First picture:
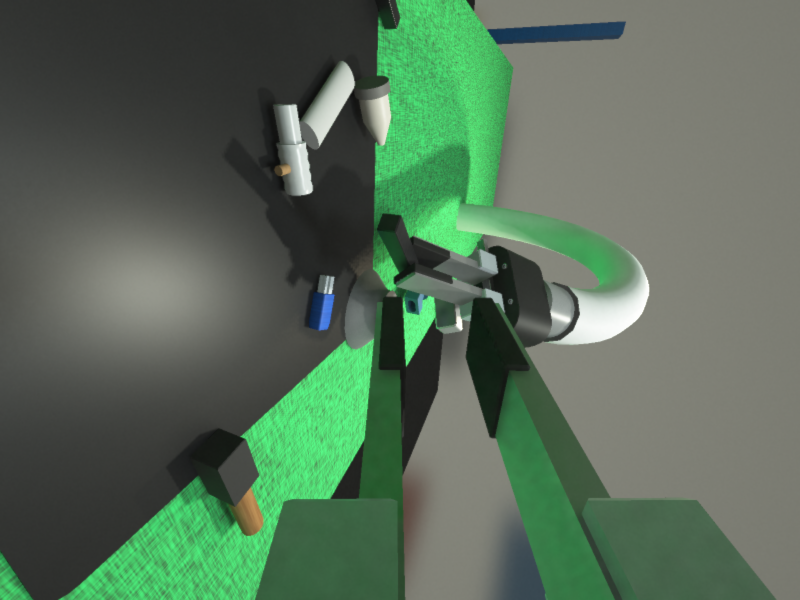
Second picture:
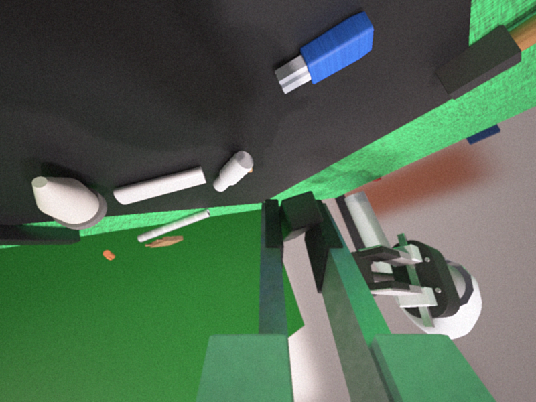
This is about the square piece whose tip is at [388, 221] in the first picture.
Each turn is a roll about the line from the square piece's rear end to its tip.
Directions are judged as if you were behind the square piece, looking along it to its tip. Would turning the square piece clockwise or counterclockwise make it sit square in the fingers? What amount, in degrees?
Clockwise, 19°
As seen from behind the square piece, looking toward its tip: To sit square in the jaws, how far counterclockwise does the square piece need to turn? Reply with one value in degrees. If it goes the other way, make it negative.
-19
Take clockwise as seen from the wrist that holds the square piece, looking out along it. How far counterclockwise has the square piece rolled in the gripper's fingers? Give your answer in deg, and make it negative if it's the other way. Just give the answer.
19
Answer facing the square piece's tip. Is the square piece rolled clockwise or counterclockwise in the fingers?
Clockwise
